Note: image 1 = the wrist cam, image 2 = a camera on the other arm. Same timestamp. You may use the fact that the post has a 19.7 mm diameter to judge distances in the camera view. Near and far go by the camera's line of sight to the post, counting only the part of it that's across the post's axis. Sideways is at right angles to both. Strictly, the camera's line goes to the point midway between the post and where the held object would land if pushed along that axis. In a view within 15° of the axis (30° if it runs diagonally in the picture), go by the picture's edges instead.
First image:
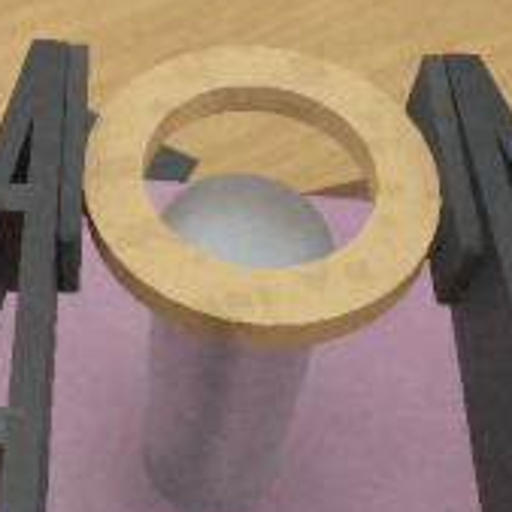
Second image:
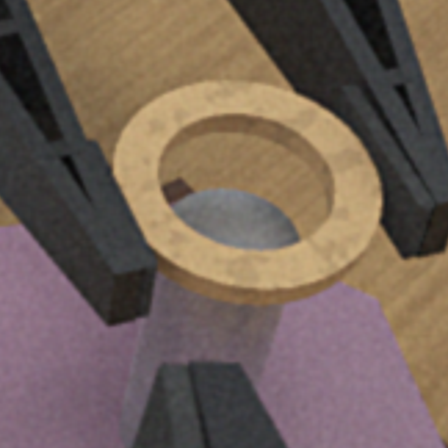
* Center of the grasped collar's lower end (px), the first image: [256, 196]
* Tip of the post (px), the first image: [244, 245]
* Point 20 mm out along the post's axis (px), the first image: [263, 133]
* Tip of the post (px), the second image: [230, 240]
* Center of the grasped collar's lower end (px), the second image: [239, 198]
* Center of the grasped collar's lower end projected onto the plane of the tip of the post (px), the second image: [228, 241]
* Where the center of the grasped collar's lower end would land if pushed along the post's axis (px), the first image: [247, 246]

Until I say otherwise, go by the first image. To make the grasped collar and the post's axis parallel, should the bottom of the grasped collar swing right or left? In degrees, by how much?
2 degrees left

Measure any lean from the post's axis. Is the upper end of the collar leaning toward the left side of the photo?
Yes

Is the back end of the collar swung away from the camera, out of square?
Yes

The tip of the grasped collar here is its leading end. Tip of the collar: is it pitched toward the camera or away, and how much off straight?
Toward, 3°
